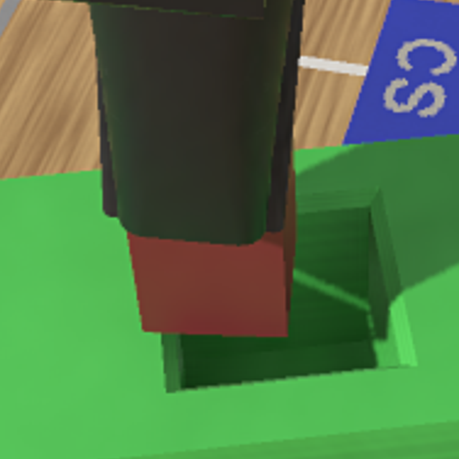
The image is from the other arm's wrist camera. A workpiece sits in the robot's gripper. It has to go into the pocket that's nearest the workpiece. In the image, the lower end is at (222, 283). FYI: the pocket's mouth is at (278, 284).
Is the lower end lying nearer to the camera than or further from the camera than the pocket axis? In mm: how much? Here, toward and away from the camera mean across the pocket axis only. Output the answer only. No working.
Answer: Nearer, 0.3 mm
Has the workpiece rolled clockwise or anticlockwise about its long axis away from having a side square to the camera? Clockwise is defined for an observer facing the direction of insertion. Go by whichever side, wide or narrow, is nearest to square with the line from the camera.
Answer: Clockwise
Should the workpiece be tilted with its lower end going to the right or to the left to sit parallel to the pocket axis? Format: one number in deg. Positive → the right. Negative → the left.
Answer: 0.0
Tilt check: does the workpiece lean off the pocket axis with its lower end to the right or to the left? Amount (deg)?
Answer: 0.0 deg
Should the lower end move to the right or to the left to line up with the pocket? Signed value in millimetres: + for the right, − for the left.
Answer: 5.7
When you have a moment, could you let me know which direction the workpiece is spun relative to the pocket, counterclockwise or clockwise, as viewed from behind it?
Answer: Clockwise
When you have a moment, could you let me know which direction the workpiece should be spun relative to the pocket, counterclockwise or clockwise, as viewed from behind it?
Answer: Counterclockwise
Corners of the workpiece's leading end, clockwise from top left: (164, 233), (291, 238), (282, 336), (149, 331)
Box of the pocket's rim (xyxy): [163, 197, 401, 380]
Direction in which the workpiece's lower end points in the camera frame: [0.01, 0.60, 0.80]
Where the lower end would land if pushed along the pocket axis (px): (222, 291)
